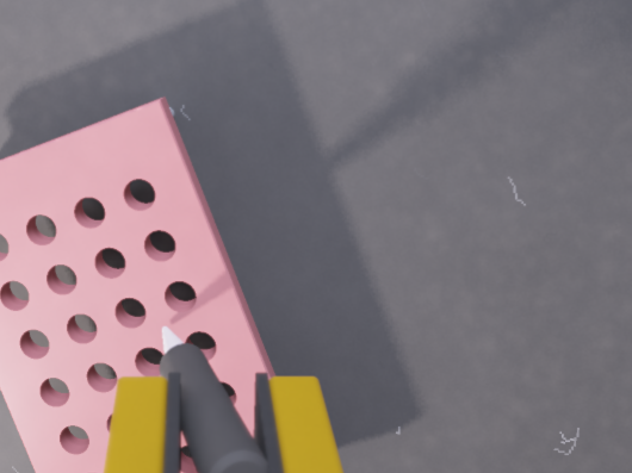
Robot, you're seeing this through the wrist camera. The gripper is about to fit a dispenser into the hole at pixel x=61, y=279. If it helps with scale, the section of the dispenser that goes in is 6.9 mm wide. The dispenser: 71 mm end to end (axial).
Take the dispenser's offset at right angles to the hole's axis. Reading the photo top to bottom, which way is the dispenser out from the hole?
Toward the bottom
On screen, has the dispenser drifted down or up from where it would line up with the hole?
Down
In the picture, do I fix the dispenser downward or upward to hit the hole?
Fix it upward in the picture.
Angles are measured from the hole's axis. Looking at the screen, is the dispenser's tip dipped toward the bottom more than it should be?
Yes
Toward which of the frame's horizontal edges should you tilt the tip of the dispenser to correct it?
Toward the top edge
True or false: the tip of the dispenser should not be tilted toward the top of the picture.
False
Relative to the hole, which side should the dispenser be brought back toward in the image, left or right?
Left
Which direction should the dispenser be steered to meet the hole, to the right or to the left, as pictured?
It should be steered to the left.
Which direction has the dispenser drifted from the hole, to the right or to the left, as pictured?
It has drifted to the right.
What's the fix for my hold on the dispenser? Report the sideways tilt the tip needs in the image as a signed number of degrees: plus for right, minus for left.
19°
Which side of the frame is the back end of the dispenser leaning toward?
Right
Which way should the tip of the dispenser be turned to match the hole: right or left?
Right
